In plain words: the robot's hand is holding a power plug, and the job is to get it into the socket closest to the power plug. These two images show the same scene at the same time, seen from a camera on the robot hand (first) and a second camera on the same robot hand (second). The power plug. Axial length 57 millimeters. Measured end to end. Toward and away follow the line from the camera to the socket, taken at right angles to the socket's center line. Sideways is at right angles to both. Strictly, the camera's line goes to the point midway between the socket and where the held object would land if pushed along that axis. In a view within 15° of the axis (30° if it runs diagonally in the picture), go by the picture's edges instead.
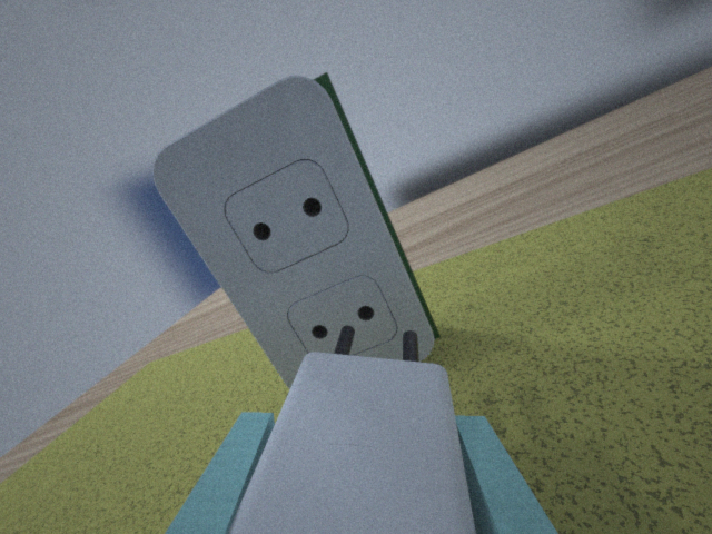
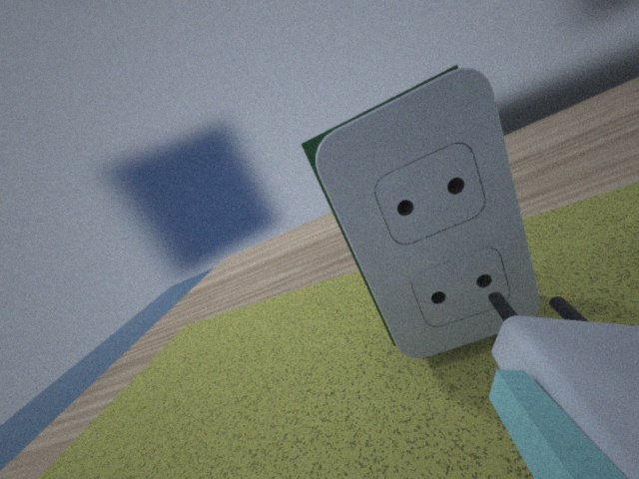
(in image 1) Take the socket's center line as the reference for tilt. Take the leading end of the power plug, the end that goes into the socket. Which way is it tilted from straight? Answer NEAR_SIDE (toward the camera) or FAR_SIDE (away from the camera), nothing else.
NEAR_SIDE
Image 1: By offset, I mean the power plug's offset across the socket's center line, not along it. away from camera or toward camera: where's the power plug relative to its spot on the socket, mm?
toward camera, 6.2 mm
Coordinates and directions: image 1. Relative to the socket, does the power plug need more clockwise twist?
No.
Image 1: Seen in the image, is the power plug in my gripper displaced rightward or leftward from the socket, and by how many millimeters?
Rightward, 12.3 mm
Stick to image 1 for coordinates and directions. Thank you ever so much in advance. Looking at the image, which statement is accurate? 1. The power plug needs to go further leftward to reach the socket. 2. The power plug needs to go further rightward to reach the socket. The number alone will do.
1
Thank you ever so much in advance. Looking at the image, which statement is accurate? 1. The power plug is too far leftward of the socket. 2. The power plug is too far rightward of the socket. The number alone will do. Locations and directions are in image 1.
2
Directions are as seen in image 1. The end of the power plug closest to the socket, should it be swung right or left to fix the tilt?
It should be swung left.
